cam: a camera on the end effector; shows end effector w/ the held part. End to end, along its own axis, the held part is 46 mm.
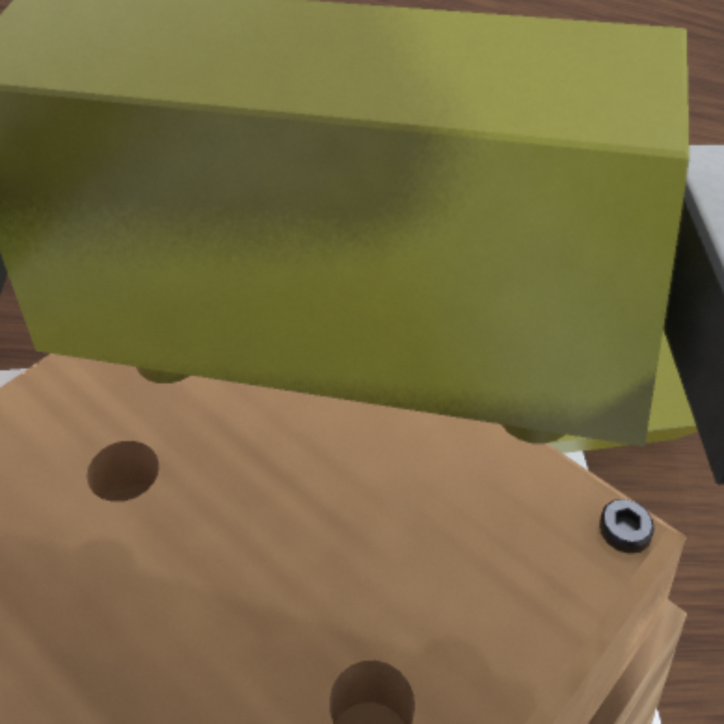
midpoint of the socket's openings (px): (235, 576)
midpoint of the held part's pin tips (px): (346, 383)
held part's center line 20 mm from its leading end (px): (333, 258)
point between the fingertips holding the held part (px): (328, 201)
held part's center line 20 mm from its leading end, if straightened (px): (349, 249)
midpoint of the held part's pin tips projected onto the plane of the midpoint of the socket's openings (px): (344, 506)

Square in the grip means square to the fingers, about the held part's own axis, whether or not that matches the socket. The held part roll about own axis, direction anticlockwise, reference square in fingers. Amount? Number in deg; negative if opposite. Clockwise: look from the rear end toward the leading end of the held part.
-14.0

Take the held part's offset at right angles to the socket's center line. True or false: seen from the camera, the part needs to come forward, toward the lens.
True

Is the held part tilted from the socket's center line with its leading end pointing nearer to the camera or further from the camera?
further

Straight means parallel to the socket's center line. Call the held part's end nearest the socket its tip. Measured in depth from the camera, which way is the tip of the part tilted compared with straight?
Away from the camera

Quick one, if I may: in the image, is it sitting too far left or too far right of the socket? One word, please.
right

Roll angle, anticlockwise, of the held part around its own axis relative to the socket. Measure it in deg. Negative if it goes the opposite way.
28.8

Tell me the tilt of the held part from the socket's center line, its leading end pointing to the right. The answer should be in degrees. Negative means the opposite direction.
4.9

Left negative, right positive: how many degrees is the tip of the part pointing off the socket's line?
4.9°
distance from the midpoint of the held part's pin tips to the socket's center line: 15.6 mm
